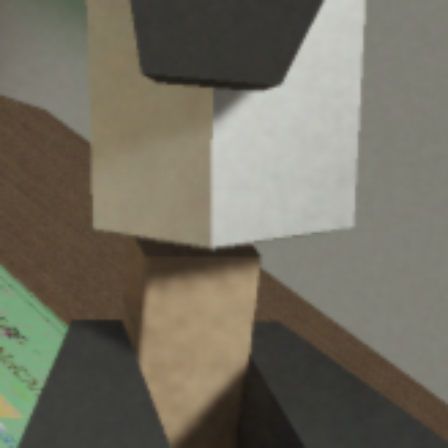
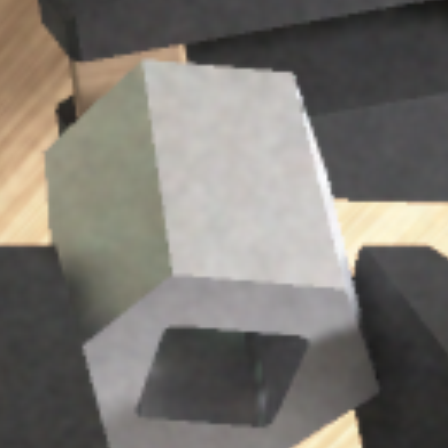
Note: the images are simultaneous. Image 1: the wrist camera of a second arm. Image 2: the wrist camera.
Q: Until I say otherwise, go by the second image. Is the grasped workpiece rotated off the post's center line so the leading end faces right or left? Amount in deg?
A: Right, 2 deg
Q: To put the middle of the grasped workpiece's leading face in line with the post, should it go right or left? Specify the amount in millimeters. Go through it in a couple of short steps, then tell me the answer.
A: Leading end at [185, 161], post at [143, 161]
Gap along the axis ≈ 3.2 mm
Pushed straight on, it lands at [180, 137]
Its miss has a component of 40.6 px right
Scale that way ≈ 12.72 px/mm
Offset = 40.6 / 12.72 = 3.2 mm
Answer: Left, 3.2 mm
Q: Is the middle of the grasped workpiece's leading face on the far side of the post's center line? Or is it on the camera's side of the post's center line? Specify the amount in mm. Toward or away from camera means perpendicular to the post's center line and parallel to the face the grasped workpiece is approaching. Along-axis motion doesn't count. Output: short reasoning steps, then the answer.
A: The second image: leading end at [185, 161], post at [143, 161]
The first image: leading end at [225, 213], post at [192, 240]
Let g be the gap along the axis, d the offset away from the second image's camera, and s the offset to the right in the second image
s ≈ 3.2 mm
In the second image it looks 0.6 mm out along the axis: 0.6 g + 0.8 d - 0.02 s = 0.6
In the first image it looks 2.3 mm out along the axis: 0.96 g - 0.08 d - 0.26 s = 2.3
Solving: g = 3.1 mm, d = -1.5 mm
Answer: Camera's side, 1.5 mm
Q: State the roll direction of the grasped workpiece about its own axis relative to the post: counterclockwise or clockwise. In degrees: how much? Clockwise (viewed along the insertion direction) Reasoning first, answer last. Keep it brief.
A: Across its leading end, its midline runs from [52, 149] to [317, 172]
Matched to the post, that would run from [51, 180] to [323, 141]
So it's rolled about 18° clockwise
Answer: Clockwise, 18 deg
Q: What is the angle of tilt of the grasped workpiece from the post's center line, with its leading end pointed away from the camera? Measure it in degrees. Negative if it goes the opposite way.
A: -5
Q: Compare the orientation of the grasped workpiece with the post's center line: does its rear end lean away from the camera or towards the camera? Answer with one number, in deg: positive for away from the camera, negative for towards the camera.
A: 5
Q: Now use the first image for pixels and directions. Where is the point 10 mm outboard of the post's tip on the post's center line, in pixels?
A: [204, 121]
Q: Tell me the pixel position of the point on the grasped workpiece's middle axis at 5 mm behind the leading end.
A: [226, 152]
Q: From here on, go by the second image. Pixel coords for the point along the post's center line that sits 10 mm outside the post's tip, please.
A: [158, 238]
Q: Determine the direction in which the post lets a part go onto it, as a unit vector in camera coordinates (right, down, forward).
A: [0.03, -0.68, 0.73]
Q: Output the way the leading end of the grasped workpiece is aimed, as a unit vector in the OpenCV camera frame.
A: [0.04, -0.74, 0.67]
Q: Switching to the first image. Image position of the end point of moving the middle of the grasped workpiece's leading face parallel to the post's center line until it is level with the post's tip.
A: [221, 251]
